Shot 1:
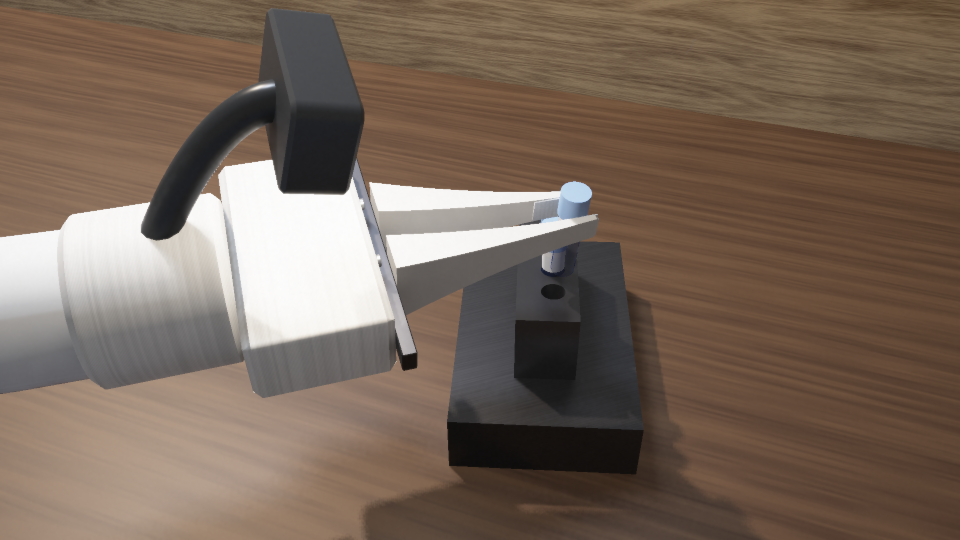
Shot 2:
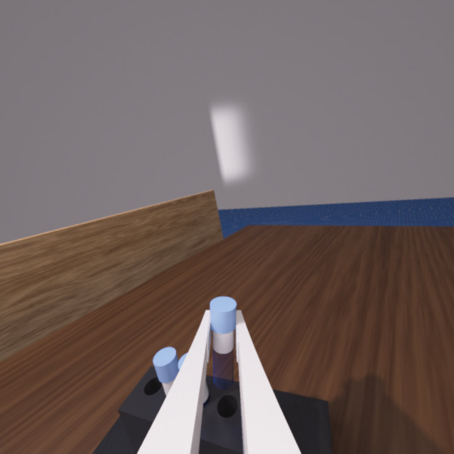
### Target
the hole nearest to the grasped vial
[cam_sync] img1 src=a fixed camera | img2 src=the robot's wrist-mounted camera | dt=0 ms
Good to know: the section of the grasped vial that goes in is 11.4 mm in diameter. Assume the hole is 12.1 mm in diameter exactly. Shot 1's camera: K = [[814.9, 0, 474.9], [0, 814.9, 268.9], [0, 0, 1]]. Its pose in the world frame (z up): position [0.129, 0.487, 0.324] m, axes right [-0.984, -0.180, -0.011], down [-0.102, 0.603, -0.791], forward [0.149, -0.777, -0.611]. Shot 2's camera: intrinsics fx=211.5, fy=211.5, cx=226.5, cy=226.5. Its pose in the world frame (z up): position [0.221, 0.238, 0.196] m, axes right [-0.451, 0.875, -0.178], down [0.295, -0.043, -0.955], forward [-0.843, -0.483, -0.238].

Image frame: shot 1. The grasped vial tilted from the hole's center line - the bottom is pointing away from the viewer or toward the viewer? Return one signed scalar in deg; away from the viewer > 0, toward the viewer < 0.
9
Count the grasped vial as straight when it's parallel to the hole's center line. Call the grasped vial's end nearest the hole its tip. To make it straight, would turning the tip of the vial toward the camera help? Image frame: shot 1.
Yes
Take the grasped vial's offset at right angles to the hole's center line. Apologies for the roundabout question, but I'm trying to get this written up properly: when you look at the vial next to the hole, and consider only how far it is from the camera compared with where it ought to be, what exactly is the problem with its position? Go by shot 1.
It's too far from the camera
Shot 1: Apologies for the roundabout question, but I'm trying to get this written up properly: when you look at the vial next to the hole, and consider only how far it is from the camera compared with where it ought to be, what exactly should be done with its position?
Move it closer to the camera
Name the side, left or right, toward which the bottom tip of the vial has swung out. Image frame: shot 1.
left
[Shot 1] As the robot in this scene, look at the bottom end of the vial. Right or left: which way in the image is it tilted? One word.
left
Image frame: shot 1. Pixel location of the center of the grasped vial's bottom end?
(562, 269)
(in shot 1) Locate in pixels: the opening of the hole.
(553, 291)
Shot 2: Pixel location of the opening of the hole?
(227, 405)
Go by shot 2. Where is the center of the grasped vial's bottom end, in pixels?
(223, 381)
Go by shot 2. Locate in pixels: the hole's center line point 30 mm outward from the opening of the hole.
(217, 363)
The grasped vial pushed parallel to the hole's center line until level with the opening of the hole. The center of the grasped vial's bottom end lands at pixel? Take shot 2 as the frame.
(227, 398)
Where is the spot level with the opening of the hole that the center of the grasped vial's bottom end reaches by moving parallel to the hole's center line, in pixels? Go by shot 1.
(560, 290)
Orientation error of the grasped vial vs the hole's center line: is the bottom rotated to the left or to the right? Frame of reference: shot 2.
Left
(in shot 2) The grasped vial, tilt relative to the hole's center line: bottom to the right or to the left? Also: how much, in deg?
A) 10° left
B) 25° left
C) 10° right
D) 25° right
A
